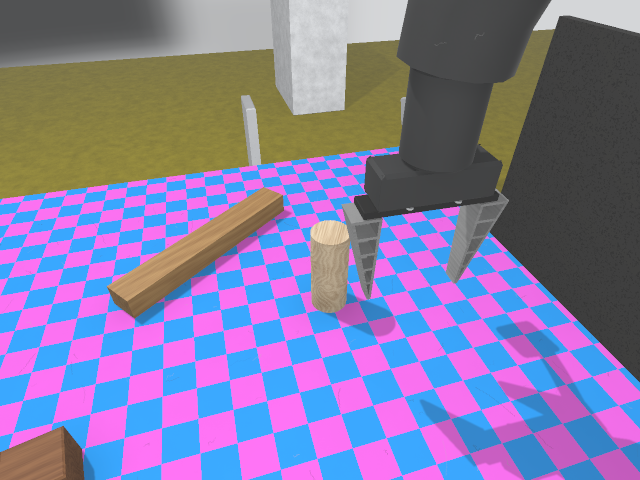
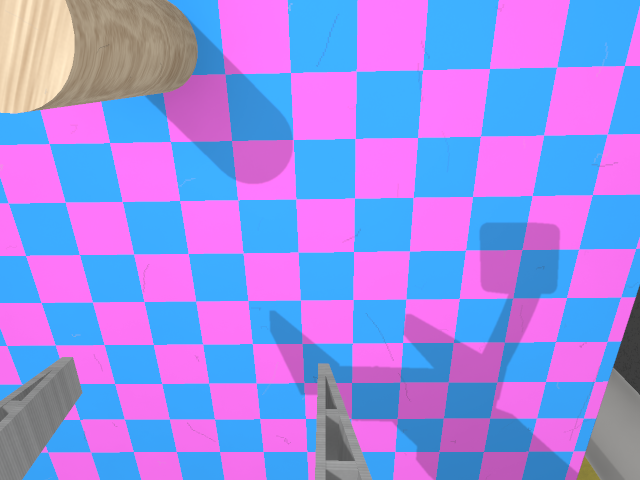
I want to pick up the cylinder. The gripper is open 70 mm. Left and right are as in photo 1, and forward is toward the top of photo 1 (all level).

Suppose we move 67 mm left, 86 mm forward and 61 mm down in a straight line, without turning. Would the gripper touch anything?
No.
